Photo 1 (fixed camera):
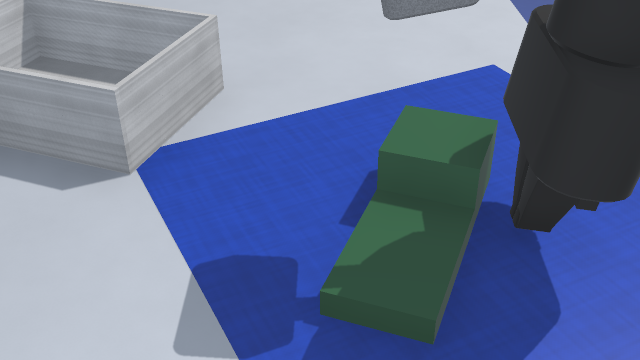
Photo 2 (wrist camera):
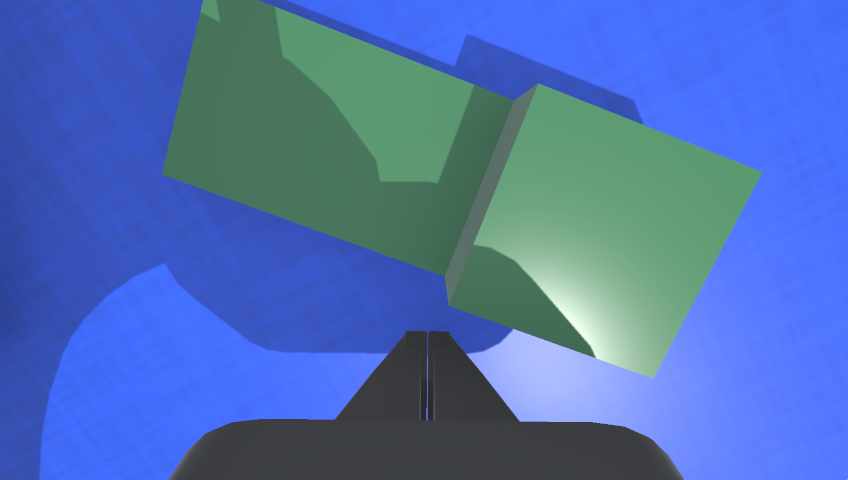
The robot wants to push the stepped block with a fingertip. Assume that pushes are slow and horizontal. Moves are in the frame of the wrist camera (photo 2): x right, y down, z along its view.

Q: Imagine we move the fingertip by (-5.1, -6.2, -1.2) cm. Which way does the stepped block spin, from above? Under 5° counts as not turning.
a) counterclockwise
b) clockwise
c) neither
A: b

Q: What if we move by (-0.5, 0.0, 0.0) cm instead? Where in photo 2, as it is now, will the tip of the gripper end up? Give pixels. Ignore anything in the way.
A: (412, 355)

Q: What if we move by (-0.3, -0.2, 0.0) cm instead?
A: (418, 350)

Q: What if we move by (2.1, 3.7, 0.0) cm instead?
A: (488, 464)
